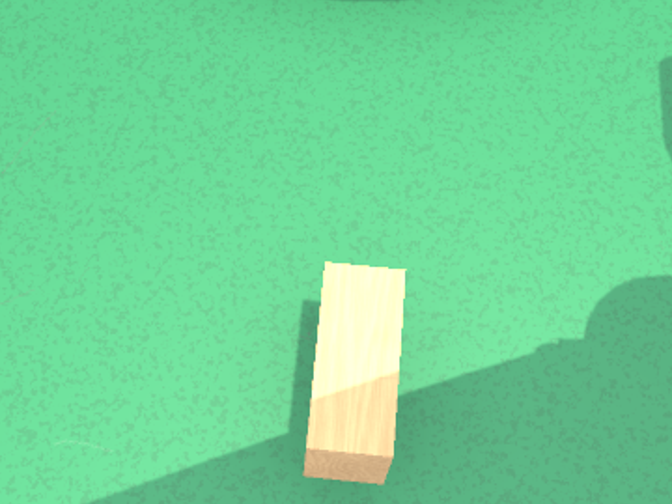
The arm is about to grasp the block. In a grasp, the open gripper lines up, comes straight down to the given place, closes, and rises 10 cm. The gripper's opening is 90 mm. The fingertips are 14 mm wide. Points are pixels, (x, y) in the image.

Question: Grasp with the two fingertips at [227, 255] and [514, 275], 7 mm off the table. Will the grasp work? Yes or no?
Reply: No
